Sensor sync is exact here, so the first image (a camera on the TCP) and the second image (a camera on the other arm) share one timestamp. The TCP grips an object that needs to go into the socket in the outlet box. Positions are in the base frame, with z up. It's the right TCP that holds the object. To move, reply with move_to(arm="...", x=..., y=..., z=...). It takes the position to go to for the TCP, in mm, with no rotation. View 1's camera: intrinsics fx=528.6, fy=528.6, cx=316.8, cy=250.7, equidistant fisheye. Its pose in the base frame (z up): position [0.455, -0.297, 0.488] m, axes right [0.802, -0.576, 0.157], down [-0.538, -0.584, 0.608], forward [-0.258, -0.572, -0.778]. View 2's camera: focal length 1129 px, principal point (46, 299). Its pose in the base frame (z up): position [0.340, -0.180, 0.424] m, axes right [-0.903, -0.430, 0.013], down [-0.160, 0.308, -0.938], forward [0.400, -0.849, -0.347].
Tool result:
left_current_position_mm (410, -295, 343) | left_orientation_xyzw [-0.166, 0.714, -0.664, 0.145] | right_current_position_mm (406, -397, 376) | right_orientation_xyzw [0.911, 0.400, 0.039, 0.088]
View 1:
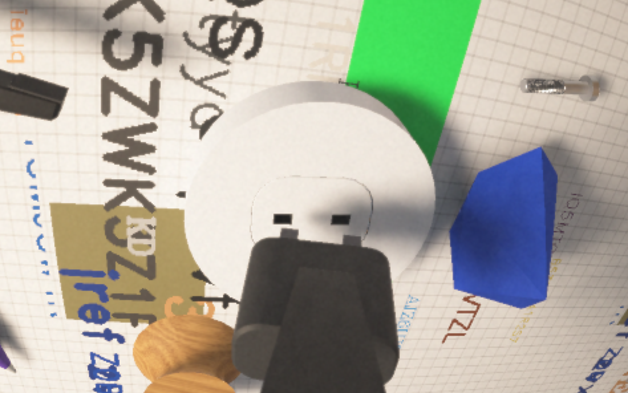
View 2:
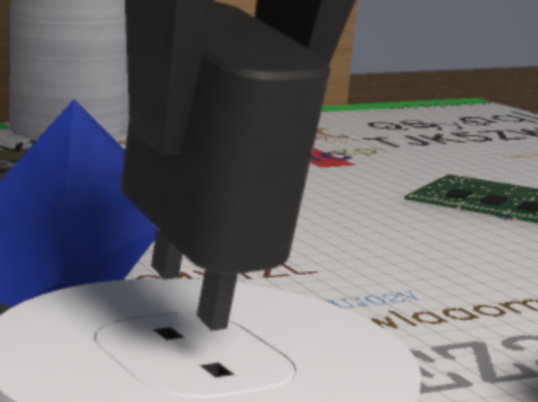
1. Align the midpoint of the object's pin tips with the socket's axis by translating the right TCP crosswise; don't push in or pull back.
move_to(arm="right", x=404, y=-397, z=376)
